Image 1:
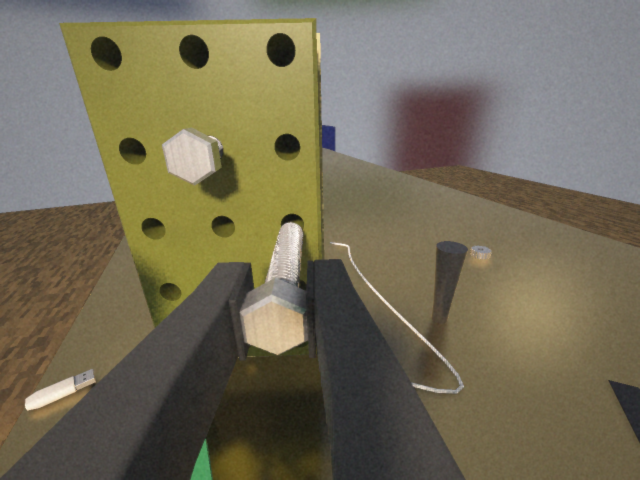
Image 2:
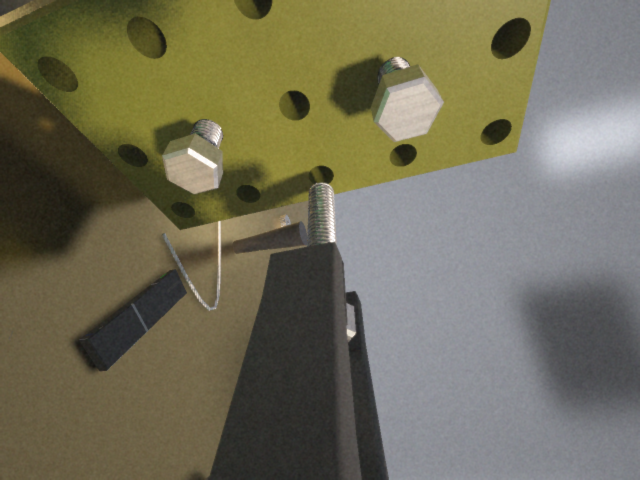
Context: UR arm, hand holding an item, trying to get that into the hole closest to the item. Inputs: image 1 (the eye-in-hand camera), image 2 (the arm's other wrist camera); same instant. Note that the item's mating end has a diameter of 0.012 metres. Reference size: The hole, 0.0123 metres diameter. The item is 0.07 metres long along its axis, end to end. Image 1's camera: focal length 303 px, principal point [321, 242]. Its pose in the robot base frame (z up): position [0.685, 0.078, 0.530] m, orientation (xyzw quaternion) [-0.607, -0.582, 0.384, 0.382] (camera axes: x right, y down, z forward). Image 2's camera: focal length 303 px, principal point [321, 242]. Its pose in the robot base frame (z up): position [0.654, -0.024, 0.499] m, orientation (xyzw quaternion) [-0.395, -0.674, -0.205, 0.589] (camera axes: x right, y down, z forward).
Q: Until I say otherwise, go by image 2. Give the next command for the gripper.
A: It's lined up and straight, so guide it straight in.

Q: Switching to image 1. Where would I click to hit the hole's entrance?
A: [292, 224]

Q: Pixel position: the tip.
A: [291, 233]

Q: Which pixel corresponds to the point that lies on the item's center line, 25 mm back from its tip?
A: [287, 256]

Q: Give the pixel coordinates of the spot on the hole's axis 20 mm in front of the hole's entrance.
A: [289, 239]

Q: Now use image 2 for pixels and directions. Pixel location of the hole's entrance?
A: [321, 176]

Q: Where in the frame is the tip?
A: [321, 191]

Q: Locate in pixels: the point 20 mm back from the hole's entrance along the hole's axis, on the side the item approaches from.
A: [321, 204]

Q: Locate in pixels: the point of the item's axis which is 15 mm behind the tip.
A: [321, 215]

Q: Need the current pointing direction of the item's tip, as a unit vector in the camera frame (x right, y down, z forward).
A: [-0.01, -0.77, 0.64]

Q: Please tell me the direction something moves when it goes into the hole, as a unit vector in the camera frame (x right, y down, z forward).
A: [-0.01, -0.77, 0.63]

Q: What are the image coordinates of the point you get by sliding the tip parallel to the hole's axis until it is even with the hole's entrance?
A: [321, 176]

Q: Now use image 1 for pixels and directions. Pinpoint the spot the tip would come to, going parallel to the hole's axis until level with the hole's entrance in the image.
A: [292, 224]

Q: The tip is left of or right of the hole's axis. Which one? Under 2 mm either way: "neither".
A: neither

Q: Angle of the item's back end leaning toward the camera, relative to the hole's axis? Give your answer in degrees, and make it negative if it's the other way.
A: 0
